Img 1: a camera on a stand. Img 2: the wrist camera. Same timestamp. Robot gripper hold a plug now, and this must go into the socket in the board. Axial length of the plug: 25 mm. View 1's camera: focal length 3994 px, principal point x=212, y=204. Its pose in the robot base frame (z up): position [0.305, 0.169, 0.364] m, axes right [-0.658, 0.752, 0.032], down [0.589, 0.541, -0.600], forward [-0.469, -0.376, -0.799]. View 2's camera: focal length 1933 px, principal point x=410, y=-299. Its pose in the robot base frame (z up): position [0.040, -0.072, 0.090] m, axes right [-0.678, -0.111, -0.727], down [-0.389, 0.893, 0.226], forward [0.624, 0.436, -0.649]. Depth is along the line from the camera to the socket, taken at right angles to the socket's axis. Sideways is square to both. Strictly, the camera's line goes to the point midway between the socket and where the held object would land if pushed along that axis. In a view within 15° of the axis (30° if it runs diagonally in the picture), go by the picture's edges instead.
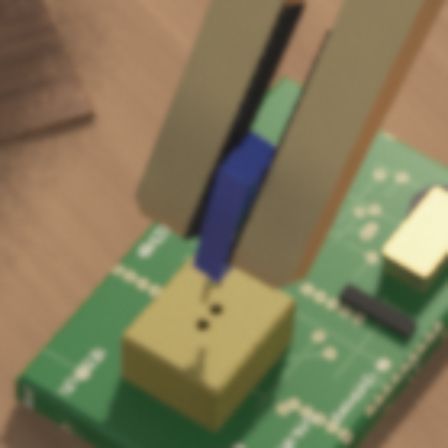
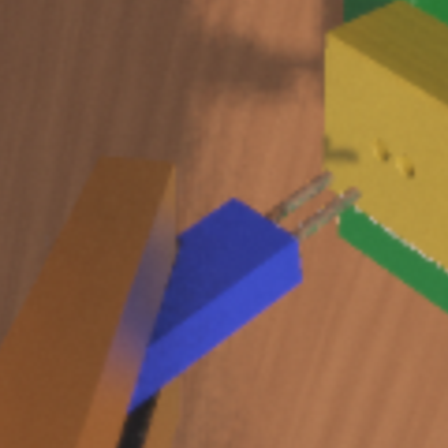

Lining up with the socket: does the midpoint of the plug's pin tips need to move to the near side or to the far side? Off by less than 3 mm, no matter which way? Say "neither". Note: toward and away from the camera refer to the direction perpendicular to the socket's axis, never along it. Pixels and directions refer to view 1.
neither
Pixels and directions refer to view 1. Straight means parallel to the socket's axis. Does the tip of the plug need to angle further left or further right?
Further right
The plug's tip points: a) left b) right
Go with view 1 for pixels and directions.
a
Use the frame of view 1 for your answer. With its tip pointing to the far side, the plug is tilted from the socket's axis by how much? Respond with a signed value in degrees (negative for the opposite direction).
2
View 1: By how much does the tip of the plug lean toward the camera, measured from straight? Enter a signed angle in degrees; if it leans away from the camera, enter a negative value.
-2°
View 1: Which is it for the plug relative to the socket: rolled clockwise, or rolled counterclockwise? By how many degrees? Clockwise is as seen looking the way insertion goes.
Can't tell exactly from this view: probably between 13 degrees clockwise and 15 degrees counterclockwise. A closer look or another angle would help.
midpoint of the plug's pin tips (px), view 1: x=210, y=292
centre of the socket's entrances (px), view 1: x=209, y=317
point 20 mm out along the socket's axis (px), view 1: x=215, y=205
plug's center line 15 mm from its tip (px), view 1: x=234, y=213
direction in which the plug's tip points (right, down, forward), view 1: [-0.17, 0.57, 0.81]
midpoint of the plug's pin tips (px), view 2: x=342, y=184
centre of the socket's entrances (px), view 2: x=393, y=158
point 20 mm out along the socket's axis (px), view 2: x=154, y=282
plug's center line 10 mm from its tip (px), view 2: x=230, y=265
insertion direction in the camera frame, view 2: [0.73, -0.23, 0.65]
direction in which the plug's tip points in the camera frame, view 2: [0.69, -0.36, 0.63]
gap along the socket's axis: 5 mm
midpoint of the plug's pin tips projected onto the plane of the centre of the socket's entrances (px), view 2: x=392, y=158
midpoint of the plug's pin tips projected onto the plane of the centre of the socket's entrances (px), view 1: x=209, y=317
